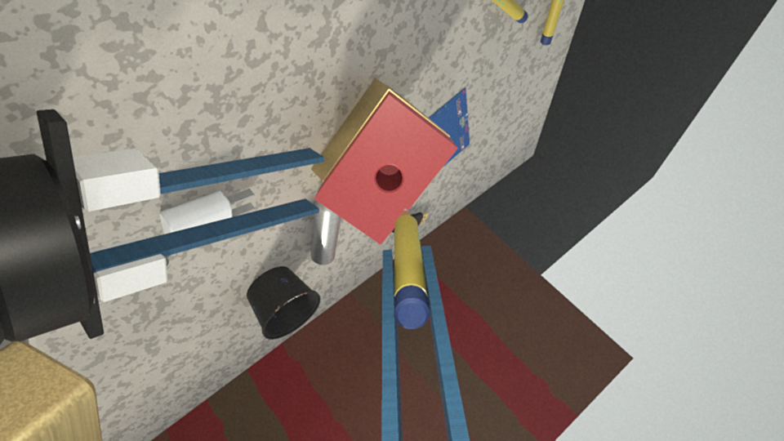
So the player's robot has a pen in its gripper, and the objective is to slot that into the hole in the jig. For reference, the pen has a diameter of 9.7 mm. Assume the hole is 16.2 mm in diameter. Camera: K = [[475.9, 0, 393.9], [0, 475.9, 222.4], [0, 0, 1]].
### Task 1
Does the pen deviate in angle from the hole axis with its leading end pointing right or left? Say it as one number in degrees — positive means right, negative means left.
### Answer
1
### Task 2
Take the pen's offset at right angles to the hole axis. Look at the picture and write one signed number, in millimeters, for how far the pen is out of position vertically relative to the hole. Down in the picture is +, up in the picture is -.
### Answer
-2 mm
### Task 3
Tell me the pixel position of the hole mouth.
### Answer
(389, 178)
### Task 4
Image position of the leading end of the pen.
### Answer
(405, 209)
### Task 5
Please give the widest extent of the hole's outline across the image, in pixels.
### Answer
27 px
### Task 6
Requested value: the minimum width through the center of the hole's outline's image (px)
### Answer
26 px
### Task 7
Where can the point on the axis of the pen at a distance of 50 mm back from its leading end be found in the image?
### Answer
(407, 250)
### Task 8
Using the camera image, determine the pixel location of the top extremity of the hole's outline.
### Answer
(389, 165)
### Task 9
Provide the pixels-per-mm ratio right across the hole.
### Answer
1.7
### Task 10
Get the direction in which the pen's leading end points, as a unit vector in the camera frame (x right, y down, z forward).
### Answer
[0.00, -0.32, 0.95]
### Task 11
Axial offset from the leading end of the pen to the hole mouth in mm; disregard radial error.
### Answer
Can't tell exactly from nearly end-on: about 64 to 94 mm. A look from the side would help.
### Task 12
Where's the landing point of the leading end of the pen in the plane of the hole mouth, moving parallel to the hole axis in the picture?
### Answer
(401, 175)
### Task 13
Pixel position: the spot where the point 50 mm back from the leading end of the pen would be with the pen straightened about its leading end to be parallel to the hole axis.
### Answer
(409, 250)
